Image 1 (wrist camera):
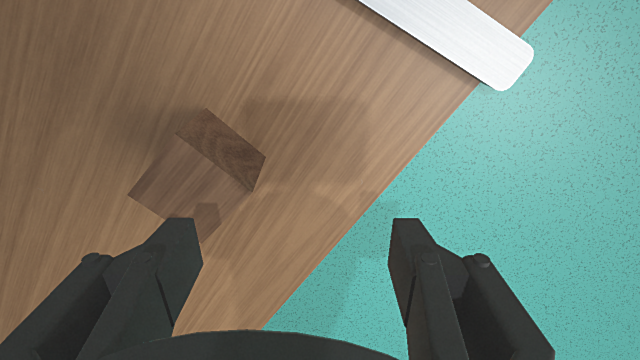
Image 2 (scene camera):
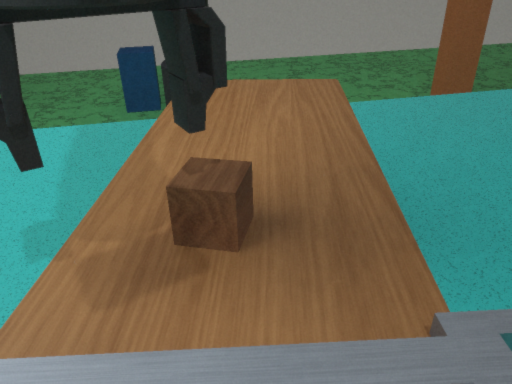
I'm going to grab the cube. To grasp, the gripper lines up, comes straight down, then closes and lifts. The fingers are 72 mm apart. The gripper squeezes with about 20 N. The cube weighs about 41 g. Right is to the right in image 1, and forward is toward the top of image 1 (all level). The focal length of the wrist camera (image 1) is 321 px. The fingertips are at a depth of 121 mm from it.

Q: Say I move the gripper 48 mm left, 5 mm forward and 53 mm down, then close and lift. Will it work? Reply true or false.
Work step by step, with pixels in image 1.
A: Open fingertips: (138, 169) and (277, 169)
Their height above the table: 19 mm
Way in: clear.
The fingers overlap it by 22 mm from their tips.
Width at the pads: 57 mm
Once gripped, the pads press on it head-on.
Weight: about 41 g
Center of mass: (203, 173), 2 mm horizontally from the middle of where it's gripped
The pads can hold that.
Answer: true
